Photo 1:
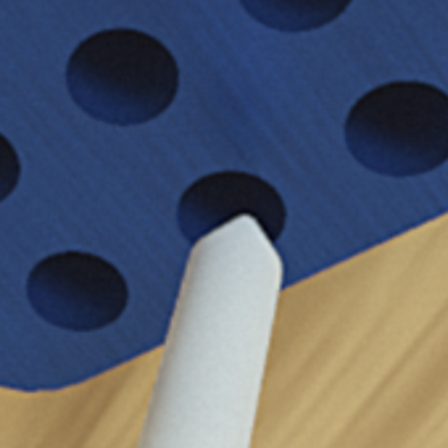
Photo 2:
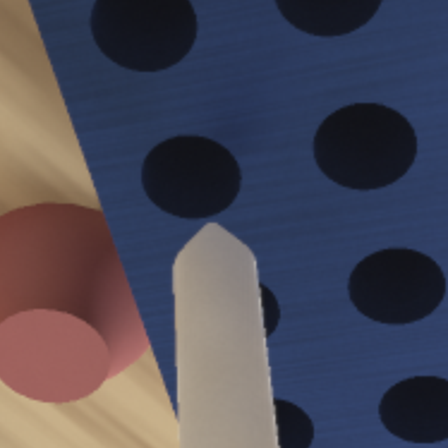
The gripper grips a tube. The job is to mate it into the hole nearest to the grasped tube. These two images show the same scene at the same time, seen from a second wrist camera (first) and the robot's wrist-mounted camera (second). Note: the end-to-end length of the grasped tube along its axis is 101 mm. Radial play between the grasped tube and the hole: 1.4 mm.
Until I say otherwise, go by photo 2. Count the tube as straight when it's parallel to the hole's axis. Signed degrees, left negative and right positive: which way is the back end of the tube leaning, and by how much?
+6°
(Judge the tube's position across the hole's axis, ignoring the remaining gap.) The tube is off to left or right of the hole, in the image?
Right
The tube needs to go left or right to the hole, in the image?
Left
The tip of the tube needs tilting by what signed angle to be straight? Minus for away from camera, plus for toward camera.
+5°
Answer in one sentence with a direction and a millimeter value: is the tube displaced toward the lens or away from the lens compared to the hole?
It is displaced 2.4 mm away from the lens.
